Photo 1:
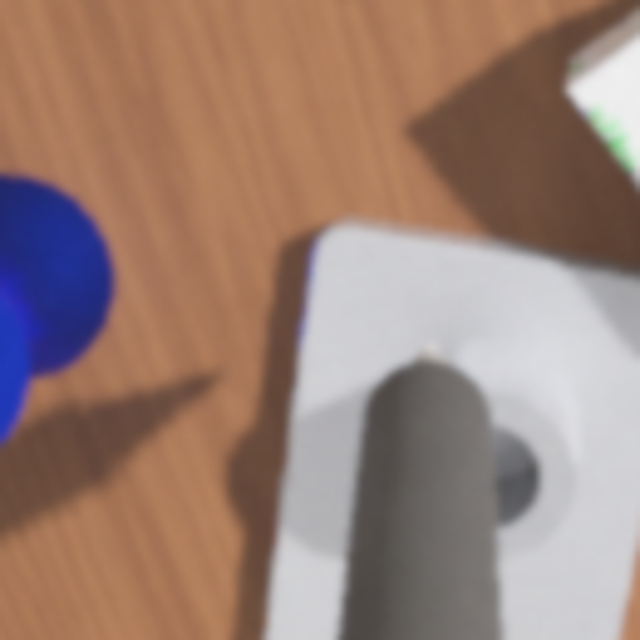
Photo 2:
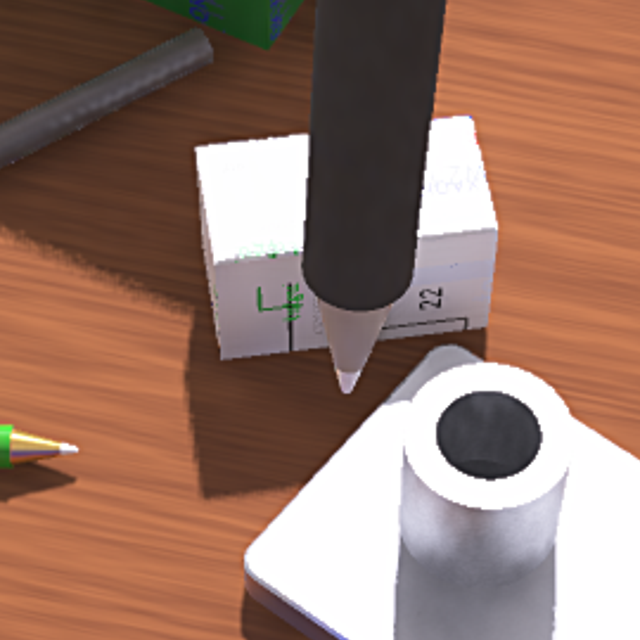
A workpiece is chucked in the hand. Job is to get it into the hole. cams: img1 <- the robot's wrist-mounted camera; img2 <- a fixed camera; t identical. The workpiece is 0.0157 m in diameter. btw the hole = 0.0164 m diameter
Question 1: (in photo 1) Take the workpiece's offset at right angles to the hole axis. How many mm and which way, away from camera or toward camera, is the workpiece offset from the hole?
18.9 mm toward the camera.
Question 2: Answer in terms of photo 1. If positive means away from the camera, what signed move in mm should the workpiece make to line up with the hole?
+18.9 mm
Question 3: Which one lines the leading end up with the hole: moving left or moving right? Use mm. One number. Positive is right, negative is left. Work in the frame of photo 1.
11.2
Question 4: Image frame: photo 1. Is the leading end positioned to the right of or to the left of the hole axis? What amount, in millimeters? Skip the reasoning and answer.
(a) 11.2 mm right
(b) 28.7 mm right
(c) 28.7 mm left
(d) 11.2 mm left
d
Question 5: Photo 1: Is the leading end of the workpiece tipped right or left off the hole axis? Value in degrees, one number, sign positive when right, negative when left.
-4
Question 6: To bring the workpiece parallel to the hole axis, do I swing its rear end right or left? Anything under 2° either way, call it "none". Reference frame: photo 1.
Left
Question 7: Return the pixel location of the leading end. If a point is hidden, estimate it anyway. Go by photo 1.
[429, 349]
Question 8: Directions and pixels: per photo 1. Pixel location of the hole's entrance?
[484, 478]
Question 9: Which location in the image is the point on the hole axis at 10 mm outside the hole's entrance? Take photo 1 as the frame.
[479, 504]
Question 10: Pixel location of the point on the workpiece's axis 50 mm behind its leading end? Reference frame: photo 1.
[424, 490]
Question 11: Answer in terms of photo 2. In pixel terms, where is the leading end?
[346, 389]
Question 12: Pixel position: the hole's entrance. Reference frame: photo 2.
[488, 434]
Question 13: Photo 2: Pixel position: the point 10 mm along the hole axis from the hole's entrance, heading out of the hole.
[493, 398]
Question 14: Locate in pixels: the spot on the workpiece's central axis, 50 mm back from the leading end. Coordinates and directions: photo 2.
[367, 154]
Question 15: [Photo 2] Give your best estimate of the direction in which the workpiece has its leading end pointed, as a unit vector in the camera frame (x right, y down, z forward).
[-0.05, 0.52, 0.85]
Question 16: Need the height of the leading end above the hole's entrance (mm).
6.1 mm
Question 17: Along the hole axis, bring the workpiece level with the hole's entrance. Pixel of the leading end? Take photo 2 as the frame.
[346, 411]
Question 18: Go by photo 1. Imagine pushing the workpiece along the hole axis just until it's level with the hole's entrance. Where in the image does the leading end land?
[433, 336]
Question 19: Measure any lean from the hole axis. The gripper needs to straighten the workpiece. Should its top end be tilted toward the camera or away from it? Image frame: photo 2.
toward
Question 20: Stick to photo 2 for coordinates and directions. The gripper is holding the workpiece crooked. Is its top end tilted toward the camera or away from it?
away
